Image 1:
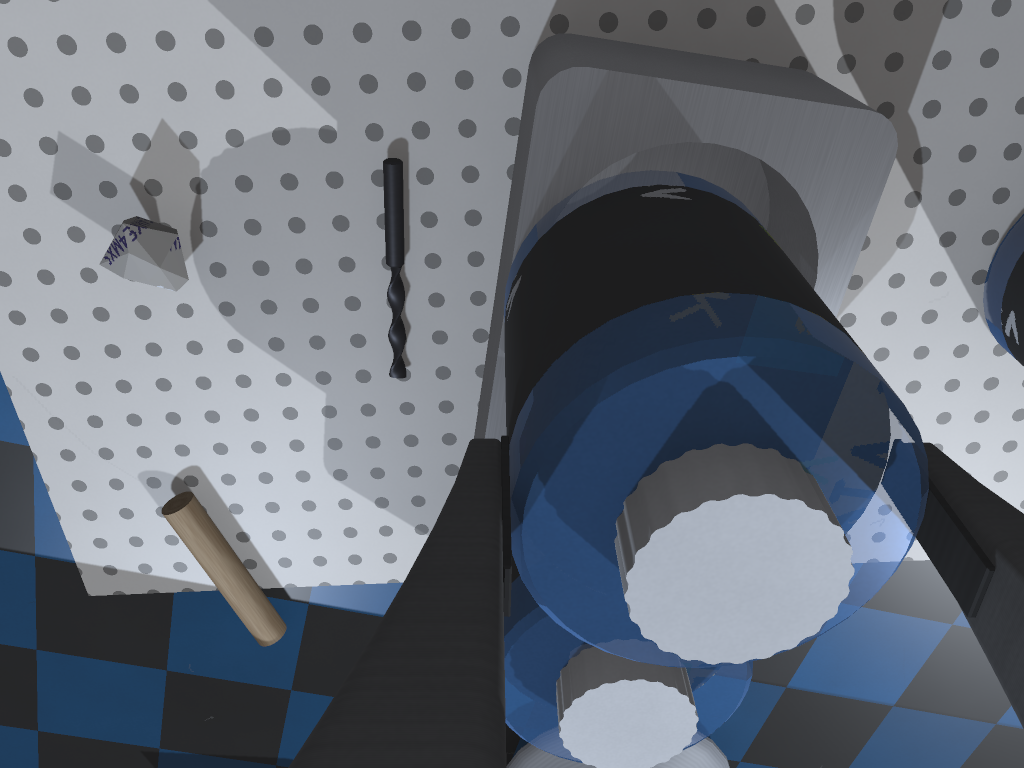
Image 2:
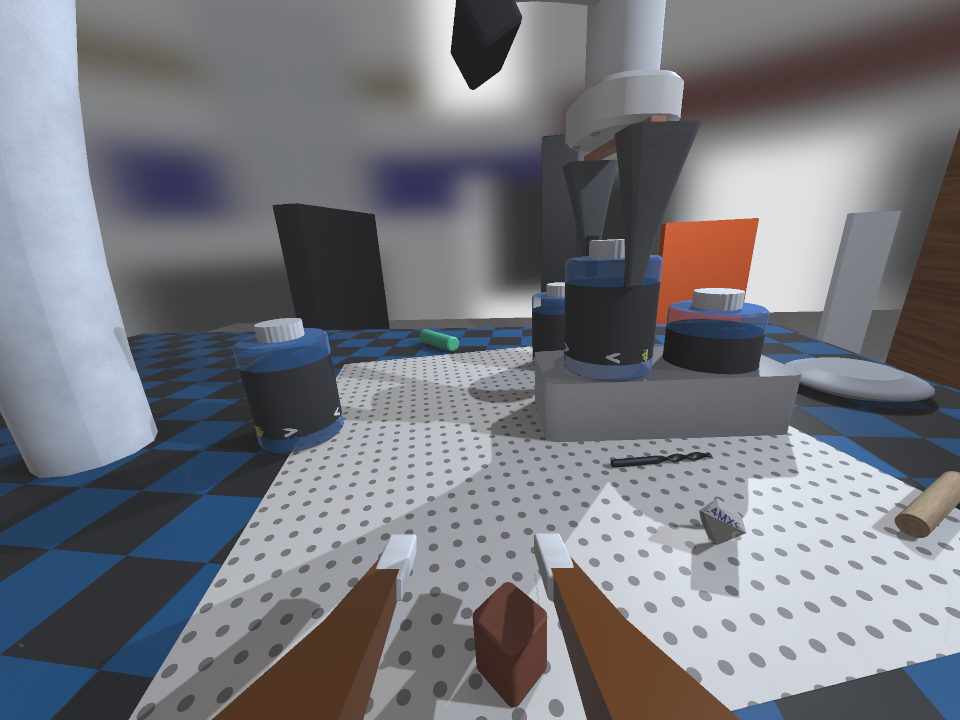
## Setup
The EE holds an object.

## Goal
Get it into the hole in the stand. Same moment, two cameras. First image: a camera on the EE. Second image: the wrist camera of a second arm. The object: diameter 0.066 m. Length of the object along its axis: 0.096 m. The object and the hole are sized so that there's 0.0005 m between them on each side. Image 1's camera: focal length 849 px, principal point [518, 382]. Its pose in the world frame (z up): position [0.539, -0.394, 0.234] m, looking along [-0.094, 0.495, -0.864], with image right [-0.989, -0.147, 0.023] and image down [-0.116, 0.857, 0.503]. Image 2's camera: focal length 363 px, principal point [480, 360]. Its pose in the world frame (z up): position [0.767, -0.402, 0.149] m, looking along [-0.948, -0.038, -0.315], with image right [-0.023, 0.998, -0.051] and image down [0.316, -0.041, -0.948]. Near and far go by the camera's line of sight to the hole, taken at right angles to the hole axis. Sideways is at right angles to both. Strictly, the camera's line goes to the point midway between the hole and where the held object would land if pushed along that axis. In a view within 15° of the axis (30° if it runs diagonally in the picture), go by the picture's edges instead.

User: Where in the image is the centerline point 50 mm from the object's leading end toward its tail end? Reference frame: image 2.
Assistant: [609, 304]

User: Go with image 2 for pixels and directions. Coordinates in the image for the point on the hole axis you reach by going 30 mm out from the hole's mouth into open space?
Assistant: [596, 328]

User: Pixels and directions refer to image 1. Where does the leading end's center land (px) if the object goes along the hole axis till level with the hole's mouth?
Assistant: [640, 302]

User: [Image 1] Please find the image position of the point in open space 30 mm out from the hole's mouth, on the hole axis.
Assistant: [703, 340]

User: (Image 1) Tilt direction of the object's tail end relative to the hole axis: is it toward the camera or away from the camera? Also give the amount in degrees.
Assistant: 0°

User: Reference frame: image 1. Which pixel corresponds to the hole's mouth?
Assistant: [677, 282]

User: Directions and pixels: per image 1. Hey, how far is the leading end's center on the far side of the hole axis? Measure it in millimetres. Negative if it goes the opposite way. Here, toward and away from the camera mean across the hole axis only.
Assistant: 1.1

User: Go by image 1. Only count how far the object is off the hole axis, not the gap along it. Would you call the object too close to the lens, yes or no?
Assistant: No

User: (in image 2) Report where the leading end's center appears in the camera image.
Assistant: [605, 366]

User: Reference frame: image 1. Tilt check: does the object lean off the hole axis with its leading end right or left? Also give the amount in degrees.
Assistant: 0°

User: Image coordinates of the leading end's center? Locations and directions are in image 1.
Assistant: [640, 302]

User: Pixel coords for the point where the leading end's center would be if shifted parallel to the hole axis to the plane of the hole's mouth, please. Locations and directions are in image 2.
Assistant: [605, 366]

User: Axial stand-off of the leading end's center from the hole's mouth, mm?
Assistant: 0.1 mm

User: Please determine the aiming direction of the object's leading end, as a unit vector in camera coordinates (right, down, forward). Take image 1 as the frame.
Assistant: [-0.02, -0.50, 0.86]

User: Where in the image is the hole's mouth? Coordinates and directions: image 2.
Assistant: [595, 364]

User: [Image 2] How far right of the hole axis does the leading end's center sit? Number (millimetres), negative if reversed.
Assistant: 8.3

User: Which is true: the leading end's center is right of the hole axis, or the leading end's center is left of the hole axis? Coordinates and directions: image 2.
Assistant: Right
